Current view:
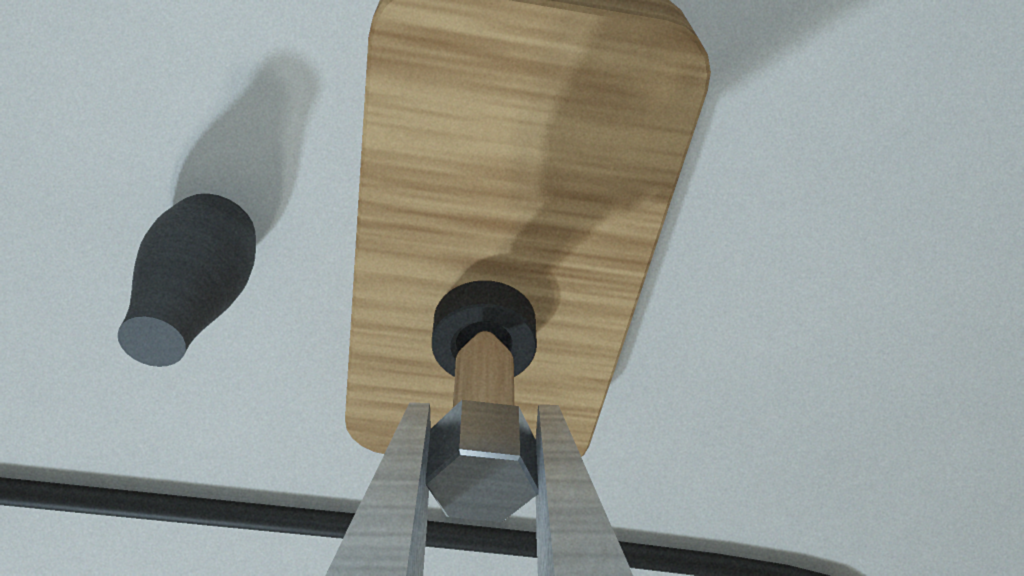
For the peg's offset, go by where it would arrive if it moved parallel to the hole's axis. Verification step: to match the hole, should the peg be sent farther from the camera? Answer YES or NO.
YES
